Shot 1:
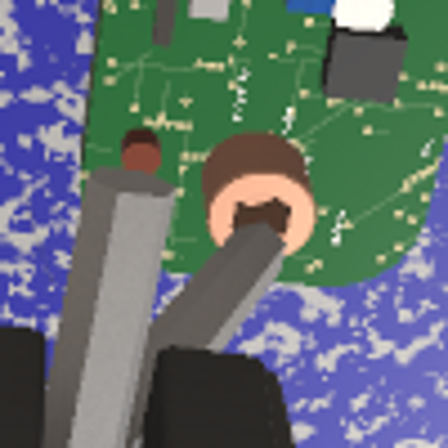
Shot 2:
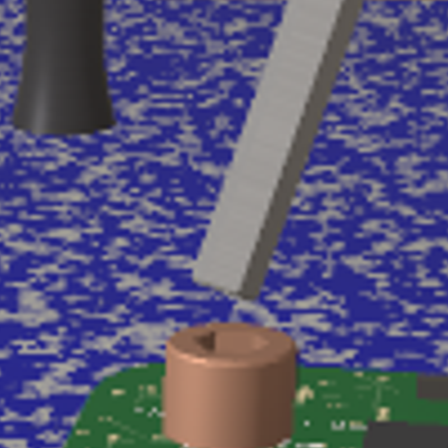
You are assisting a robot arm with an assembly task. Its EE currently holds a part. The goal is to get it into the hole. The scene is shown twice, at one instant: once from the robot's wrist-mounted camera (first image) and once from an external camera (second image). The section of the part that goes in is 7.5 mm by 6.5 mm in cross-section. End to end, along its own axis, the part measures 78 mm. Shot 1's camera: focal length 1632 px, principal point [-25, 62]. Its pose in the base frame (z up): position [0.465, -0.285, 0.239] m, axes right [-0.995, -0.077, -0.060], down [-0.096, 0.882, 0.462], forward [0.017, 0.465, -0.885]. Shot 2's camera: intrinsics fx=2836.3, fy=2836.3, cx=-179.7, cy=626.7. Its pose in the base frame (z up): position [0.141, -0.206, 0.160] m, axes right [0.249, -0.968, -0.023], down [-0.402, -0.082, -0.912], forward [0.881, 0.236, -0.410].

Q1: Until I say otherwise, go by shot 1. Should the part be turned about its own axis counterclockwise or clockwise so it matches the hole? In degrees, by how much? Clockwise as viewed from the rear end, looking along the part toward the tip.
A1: Counterclockwise, 2°
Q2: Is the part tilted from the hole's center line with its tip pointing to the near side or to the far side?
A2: Far side
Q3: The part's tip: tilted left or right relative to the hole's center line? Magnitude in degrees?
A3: Right, 14°
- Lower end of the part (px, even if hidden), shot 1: [259, 248]
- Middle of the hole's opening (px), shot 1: [261, 218]
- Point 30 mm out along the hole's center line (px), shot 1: [287, 366]
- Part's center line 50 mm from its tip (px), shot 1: [151, 381]
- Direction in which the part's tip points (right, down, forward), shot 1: [0.37, -0.15, 0.92]
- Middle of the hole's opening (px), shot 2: [231, 341]
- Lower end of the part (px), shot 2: [222, 292]
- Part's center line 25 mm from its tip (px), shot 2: [303, 64]
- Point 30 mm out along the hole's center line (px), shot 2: [242, 61]
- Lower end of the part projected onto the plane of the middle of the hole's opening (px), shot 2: [220, 339]
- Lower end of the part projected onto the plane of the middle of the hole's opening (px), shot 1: [255, 225]
